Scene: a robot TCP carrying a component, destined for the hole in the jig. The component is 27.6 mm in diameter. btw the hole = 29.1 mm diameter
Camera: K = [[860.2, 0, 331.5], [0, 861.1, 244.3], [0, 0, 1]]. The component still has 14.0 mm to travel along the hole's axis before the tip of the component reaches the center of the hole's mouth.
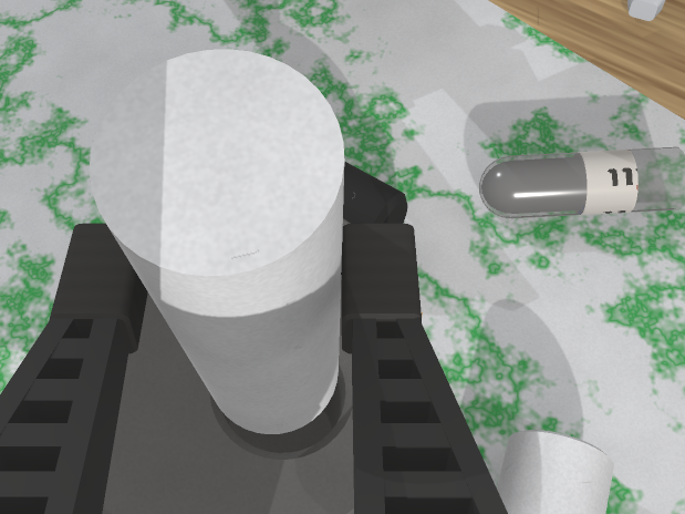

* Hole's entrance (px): (282, 387)
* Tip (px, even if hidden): (273, 369)
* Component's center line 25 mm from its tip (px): (264, 337)
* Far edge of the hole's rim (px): (285, 327)
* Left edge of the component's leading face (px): (215, 368)
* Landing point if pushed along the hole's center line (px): (272, 390)
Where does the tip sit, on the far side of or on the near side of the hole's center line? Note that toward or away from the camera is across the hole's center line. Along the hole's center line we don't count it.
Near side
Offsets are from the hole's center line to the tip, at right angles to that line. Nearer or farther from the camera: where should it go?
farther
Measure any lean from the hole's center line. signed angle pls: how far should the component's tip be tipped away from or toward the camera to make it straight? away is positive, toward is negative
-6.0°
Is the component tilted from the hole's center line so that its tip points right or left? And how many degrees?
3.9° right
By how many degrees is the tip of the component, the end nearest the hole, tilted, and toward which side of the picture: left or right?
3.9° to the right
